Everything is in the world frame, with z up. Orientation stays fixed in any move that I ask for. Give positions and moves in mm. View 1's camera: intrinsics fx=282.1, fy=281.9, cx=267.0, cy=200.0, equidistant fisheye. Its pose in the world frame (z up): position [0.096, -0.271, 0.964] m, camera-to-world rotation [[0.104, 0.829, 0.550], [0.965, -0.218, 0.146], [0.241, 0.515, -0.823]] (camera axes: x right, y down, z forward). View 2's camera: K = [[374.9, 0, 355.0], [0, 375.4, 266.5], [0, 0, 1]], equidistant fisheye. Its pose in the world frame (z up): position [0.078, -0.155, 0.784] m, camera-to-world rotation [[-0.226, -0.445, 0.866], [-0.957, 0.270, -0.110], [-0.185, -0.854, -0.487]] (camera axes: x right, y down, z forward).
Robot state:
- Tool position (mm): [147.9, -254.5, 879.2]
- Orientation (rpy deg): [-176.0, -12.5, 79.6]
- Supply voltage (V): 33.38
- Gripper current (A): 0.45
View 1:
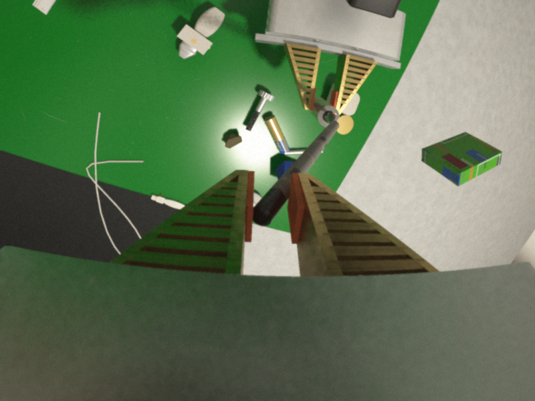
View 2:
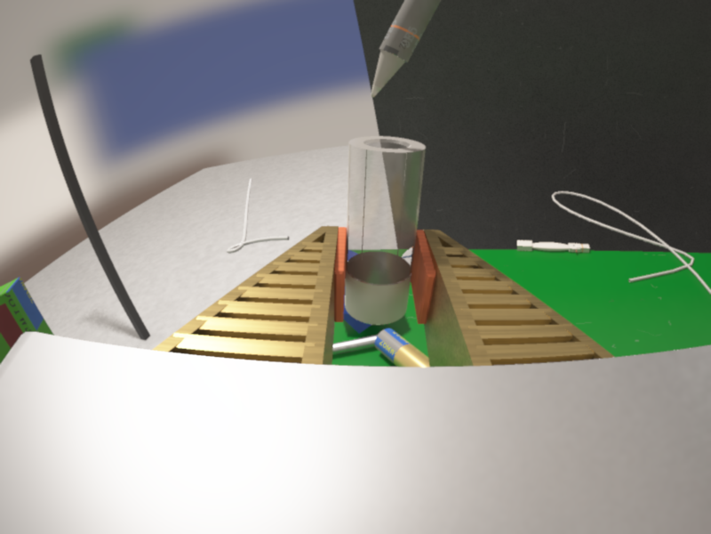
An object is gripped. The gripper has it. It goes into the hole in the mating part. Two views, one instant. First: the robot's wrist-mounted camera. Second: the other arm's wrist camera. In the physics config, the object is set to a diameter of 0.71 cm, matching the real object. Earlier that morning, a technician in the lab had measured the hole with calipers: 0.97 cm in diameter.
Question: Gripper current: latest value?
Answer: 0.45 A
